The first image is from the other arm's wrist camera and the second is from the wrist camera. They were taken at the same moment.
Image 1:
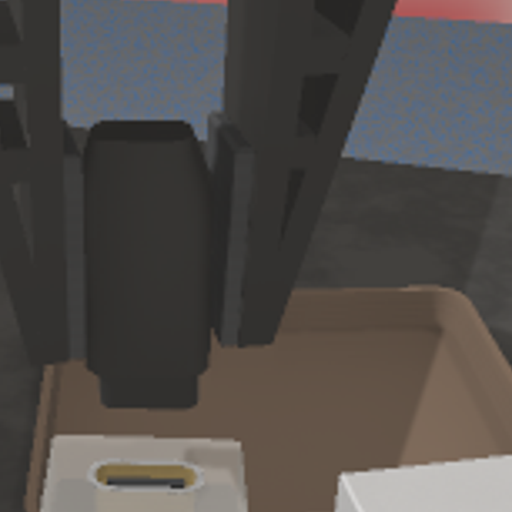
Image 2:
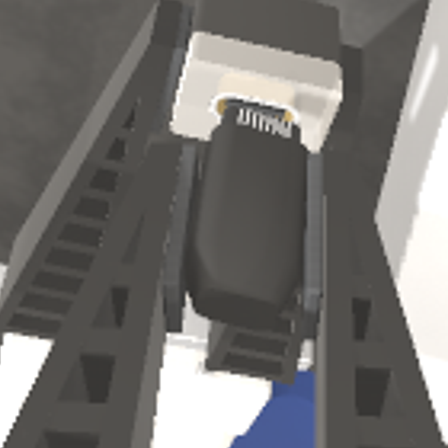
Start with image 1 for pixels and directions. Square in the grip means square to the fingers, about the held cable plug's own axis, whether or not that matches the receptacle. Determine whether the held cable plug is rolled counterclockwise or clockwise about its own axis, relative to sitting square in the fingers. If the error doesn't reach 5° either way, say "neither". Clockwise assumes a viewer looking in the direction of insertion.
Clockwise
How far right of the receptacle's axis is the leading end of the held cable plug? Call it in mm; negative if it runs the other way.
0.2
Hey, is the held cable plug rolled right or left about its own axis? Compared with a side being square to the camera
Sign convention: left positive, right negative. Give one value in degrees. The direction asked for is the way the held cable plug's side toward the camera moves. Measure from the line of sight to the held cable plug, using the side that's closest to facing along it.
5
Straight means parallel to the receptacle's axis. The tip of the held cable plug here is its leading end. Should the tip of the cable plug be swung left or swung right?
It should be swung left.
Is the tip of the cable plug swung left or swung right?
It's swung right.
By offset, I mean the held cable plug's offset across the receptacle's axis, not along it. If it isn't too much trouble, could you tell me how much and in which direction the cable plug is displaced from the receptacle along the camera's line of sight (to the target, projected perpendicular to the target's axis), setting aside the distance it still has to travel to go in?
5.8 mm away from the camera
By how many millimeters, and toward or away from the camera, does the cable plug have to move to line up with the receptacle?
5.8 mm toward the camera.
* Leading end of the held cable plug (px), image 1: (149, 400)
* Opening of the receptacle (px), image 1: (145, 475)
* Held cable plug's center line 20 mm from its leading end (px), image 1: (145, 261)
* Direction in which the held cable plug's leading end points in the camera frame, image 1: [0.01, 0.79, 0.62]
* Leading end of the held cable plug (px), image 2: (261, 123)
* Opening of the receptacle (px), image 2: (254, 113)
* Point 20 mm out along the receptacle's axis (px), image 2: (248, 201)
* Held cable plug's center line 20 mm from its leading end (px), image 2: (248, 219)
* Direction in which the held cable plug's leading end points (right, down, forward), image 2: [0.07, -0.67, 0.74]
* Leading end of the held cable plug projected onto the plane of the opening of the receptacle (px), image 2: (264, 89)
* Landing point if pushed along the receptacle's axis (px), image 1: (147, 450)
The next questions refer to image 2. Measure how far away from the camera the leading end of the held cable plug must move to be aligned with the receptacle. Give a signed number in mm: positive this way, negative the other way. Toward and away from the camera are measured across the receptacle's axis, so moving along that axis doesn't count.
5.6
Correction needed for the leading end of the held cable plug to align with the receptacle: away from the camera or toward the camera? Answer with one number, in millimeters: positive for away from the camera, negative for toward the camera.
5.6
